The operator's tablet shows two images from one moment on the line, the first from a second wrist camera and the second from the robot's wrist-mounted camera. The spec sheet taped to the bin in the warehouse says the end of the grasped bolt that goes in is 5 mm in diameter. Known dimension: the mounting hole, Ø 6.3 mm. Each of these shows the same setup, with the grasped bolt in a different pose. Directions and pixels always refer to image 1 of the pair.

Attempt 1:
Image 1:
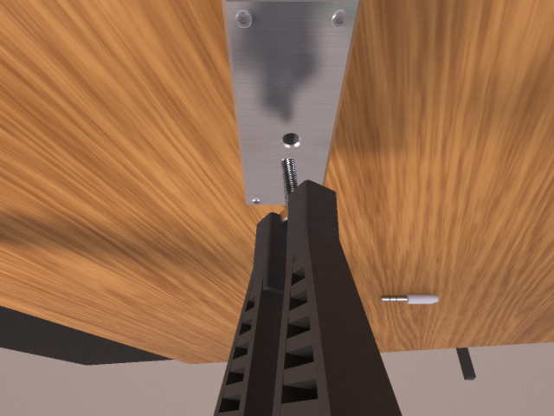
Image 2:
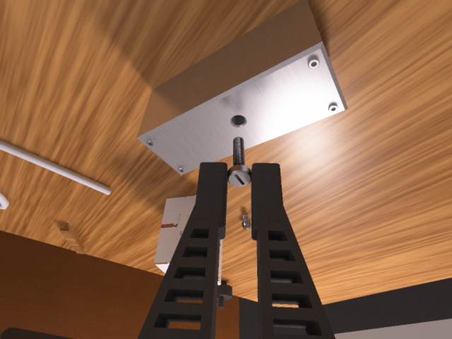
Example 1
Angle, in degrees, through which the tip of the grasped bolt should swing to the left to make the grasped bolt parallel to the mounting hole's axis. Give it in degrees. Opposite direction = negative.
-5

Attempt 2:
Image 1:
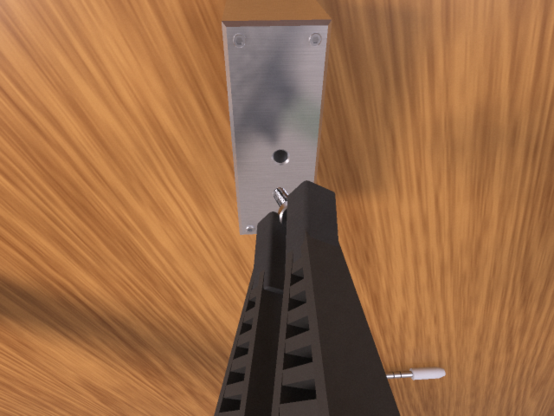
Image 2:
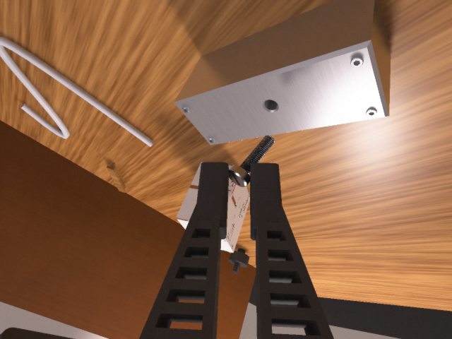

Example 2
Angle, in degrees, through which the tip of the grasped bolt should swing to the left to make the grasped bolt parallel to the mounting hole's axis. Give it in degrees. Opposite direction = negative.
-10

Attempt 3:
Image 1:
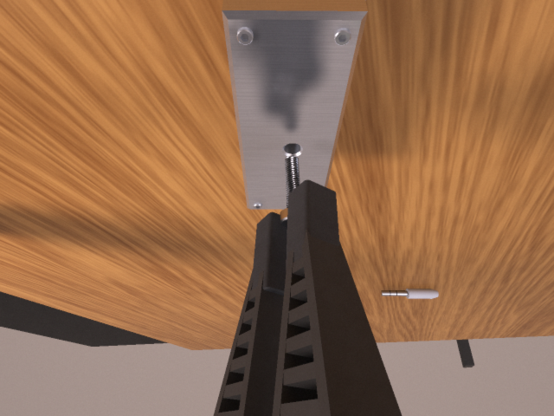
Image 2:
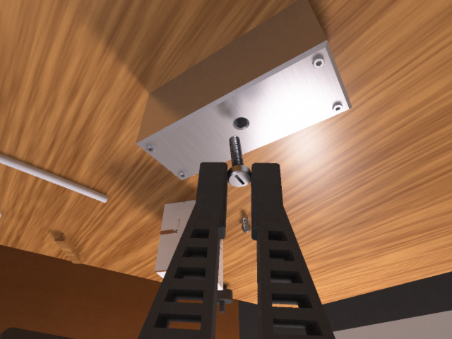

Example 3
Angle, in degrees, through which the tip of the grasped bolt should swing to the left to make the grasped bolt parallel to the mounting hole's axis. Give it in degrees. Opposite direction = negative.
-2

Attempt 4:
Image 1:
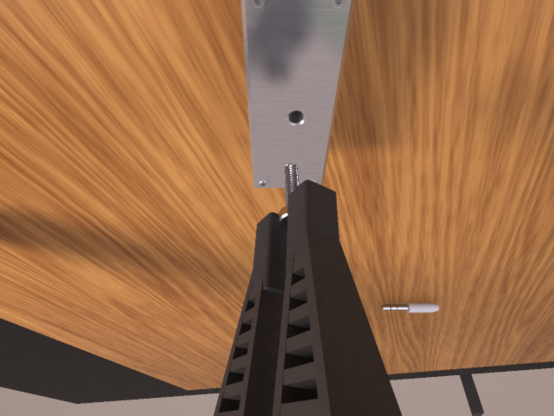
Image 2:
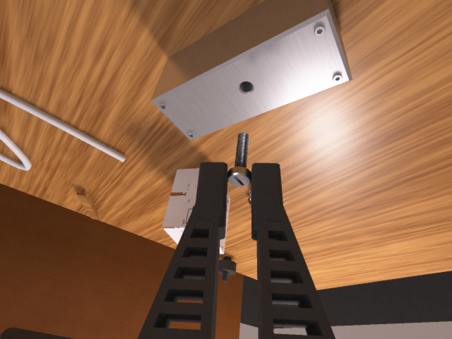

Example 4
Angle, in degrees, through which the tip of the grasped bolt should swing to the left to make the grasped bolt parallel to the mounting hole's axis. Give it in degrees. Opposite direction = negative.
0

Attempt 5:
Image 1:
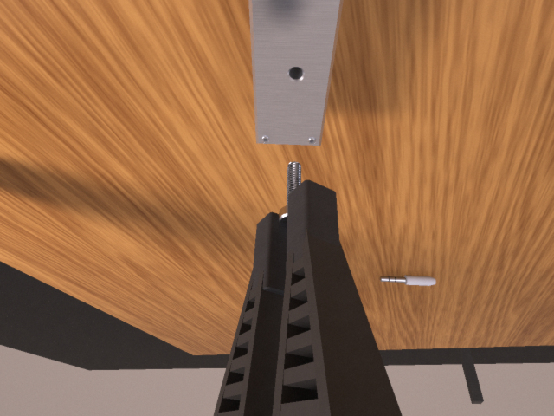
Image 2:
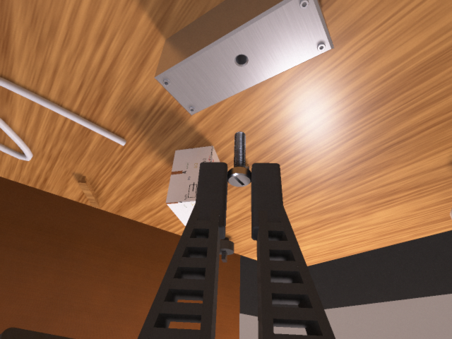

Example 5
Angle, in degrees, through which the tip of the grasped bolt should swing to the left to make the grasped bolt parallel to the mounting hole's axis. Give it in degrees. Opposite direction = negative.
0

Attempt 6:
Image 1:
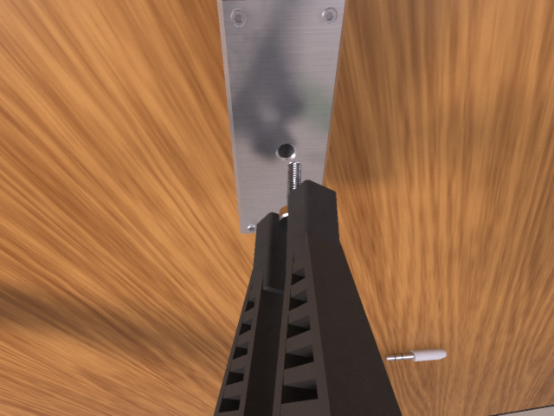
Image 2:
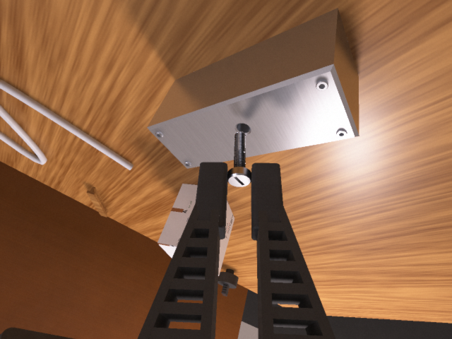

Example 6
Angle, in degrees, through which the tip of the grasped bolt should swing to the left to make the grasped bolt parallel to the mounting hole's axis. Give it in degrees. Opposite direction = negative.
9
